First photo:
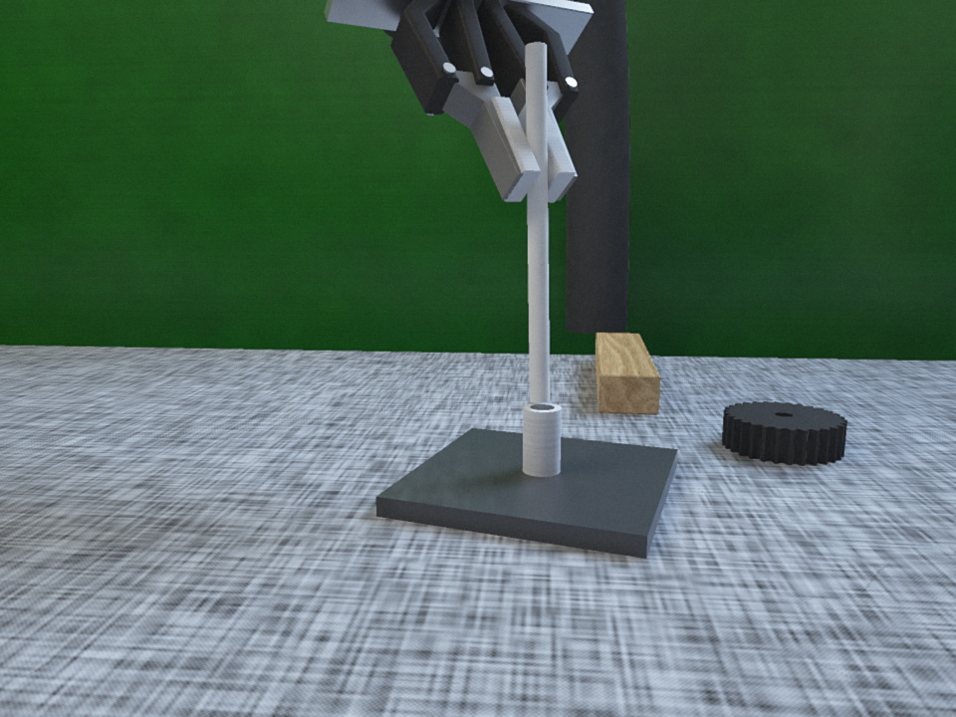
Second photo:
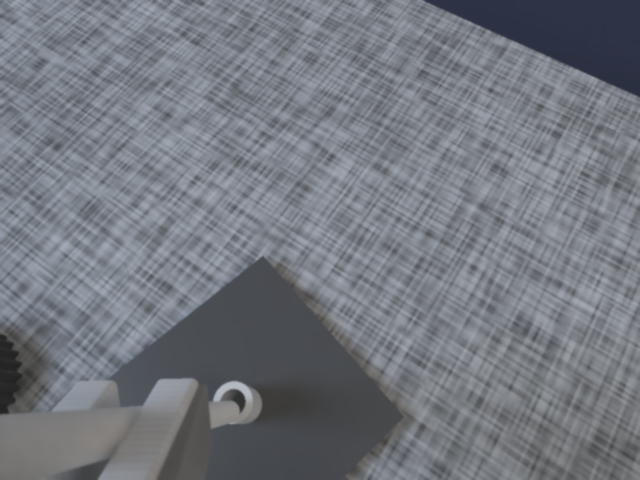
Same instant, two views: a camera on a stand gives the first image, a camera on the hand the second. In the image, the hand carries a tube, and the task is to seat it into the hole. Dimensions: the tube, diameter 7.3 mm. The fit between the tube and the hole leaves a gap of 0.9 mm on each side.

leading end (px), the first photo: (539, 400)
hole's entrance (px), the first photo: (542, 407)
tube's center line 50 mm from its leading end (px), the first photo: (538, 264)
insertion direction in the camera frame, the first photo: [0.00, 0.98, 0.19]
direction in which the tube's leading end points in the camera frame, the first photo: [0.02, 0.99, 0.14]
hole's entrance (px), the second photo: (232, 402)
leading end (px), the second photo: (228, 411)
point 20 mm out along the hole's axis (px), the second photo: (220, 399)
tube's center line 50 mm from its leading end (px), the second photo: (185, 419)
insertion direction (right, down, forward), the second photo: [0.02, 0.39, 0.92]
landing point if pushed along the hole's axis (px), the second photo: (229, 411)
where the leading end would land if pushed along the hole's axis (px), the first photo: (539, 405)

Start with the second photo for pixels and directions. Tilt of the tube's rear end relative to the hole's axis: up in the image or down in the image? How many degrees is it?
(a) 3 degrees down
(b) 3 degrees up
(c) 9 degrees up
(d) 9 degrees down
a

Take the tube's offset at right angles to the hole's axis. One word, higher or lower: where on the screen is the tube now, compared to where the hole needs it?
lower

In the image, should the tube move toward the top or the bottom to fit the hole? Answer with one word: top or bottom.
top

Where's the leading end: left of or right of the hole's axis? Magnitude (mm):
left, 0.8 mm

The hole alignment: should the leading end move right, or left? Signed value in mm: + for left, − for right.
-0.8

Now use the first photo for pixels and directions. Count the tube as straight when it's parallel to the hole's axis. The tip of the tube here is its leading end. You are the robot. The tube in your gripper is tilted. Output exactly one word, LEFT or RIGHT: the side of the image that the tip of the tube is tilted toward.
RIGHT
